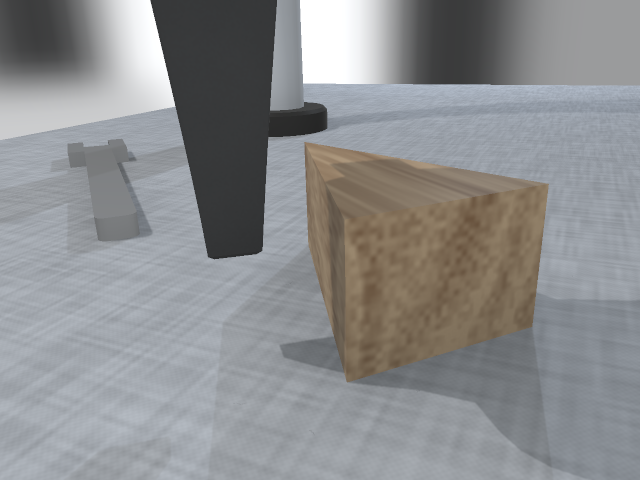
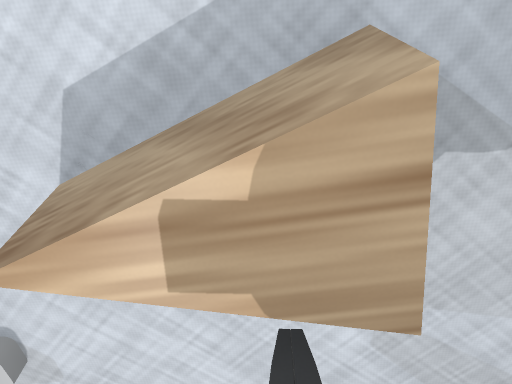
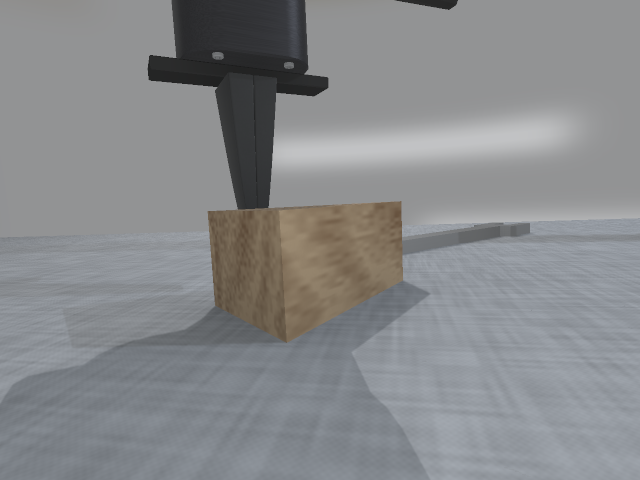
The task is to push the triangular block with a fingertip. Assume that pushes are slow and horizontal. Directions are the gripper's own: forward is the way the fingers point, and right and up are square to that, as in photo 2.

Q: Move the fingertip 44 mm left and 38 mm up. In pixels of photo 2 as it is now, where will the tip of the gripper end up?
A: (116, 232)

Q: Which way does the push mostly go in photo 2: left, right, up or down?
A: left

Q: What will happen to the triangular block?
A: It slides, and turns clockwise by about 20° (seen from above).

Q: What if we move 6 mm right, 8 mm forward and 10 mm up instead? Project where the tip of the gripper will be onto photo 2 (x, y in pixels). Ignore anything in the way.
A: (309, 297)
